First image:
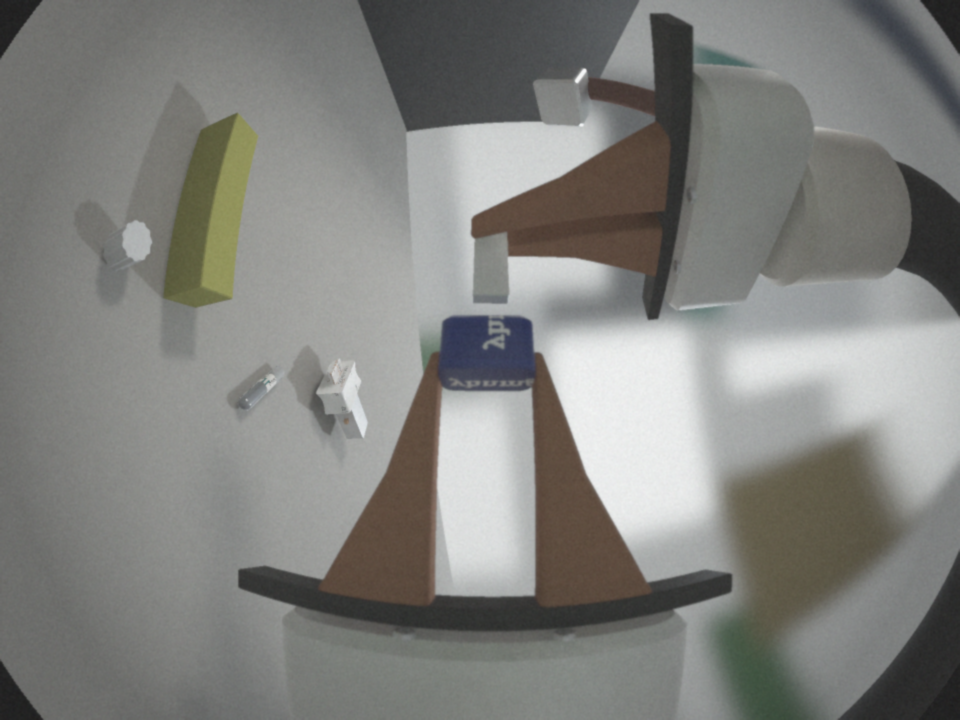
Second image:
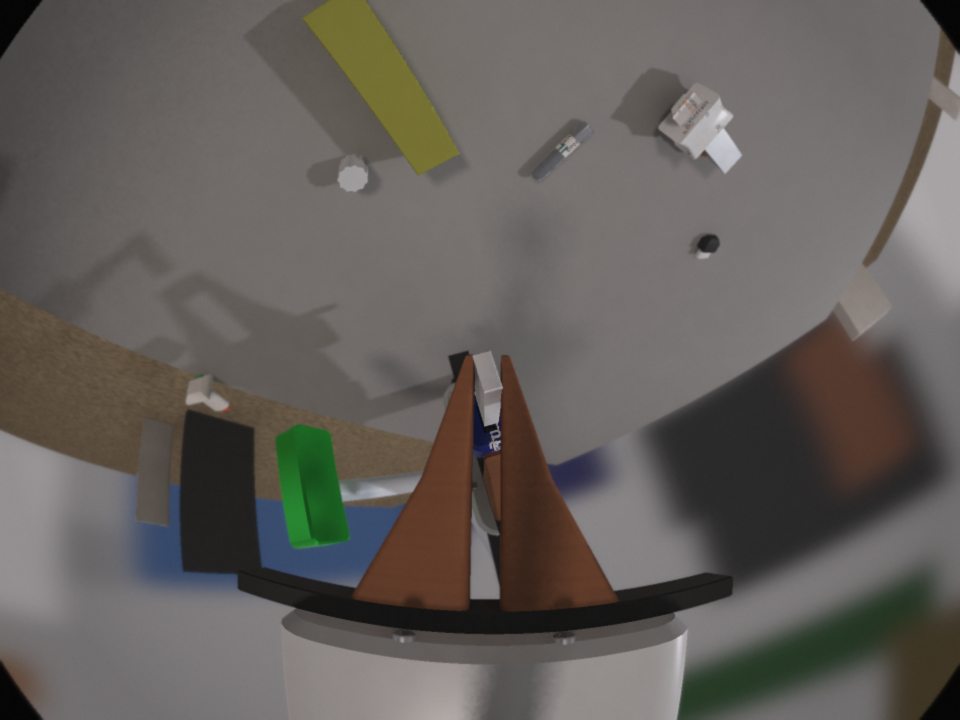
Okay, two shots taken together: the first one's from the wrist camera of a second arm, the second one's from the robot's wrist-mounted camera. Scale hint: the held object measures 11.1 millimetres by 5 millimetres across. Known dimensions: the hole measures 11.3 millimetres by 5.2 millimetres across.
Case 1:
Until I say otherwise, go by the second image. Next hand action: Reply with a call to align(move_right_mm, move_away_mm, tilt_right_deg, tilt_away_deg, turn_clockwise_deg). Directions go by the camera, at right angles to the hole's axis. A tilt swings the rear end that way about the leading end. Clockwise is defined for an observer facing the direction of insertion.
align(0.0, 0.1, 0, 0, 0)
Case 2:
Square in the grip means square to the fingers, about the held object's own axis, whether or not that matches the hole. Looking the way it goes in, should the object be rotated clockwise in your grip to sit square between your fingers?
Yes
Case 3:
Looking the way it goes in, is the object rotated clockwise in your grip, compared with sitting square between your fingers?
No
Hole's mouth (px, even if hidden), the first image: [490, 328]
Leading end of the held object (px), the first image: [491, 299]
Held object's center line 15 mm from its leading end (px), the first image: [490, 262]
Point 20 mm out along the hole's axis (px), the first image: [490, 274]
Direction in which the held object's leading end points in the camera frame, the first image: [-0.01, 0.91, -0.42]
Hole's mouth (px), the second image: [486, 417]
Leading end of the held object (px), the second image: [487, 410]
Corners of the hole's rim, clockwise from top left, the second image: [476, 405], [489, 402], [497, 429], [484, 433]
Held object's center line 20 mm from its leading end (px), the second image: [487, 390]
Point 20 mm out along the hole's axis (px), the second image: [487, 400]
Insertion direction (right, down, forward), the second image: [0.01, 0.43, 0.91]
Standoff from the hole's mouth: 10.1 mm
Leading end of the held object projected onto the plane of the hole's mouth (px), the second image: [486, 417]
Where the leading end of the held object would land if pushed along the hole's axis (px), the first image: [491, 328]
